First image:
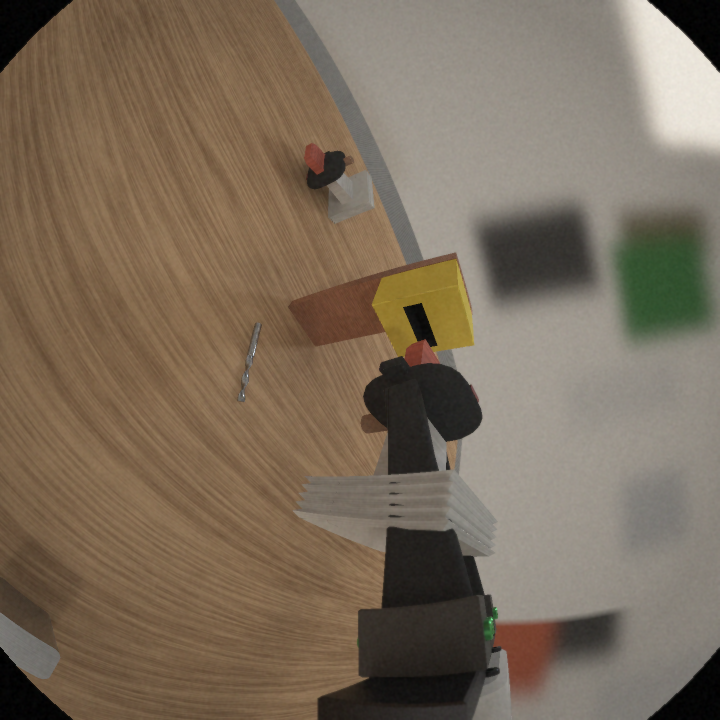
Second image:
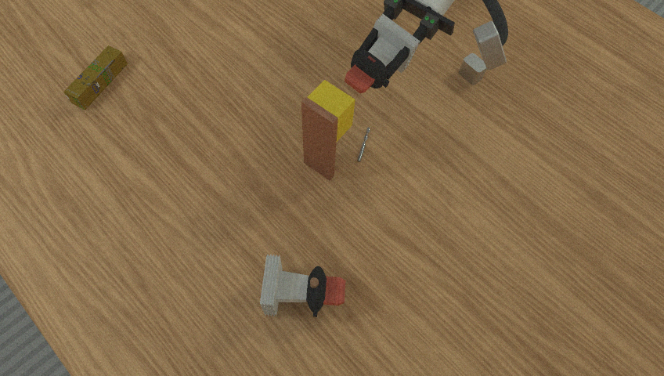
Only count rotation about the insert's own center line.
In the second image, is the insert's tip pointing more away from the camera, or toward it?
Toward
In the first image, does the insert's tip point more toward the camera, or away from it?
Away
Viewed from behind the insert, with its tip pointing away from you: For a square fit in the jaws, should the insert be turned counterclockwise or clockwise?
Clockwise
